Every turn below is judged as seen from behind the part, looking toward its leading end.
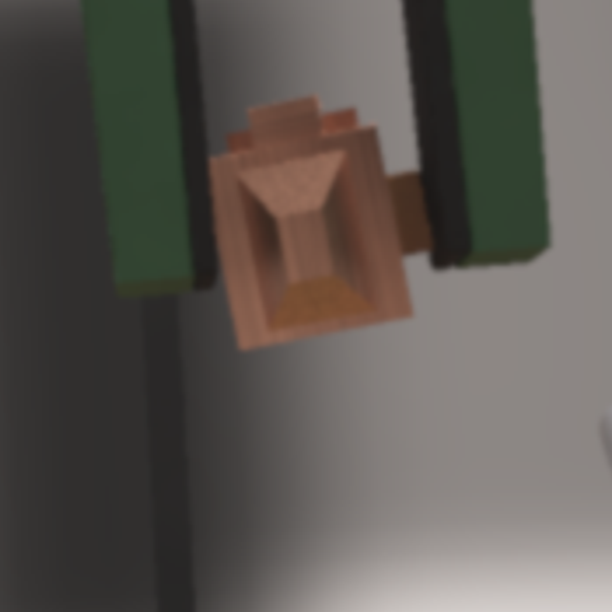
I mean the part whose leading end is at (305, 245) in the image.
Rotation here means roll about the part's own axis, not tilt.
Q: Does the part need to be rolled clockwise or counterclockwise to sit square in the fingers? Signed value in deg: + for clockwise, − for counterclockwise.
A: -7
